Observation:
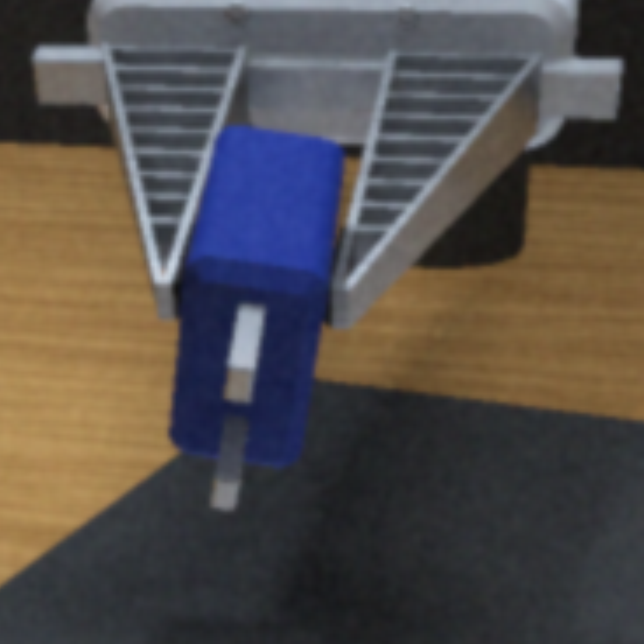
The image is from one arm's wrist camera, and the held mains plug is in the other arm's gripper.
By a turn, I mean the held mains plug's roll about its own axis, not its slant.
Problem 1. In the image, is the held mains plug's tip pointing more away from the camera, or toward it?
toward
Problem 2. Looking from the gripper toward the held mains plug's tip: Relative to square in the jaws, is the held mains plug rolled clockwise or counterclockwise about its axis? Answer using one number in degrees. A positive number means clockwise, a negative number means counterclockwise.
-9.1
